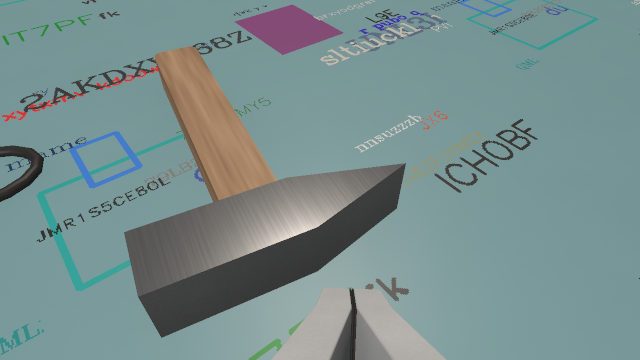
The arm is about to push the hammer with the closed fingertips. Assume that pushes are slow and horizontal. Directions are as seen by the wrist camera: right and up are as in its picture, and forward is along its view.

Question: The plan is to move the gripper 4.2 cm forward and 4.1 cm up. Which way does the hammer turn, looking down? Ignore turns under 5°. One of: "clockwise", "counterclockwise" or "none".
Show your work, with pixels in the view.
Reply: The push goes from (350, 314) to (344, 196).
In the view, it goes mostly up.
The center of mass is at (254, 228). Projected to the push's height, it's at (256, 238).
The push's line passes right of the center of mass.
Pushing up, right of the center of mass, turns it counterclockwise.
Answer: counterclockwise

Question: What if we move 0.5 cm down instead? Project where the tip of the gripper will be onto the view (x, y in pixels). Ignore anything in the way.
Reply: (350, 326)

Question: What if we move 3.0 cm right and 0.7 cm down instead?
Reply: (431, 334)
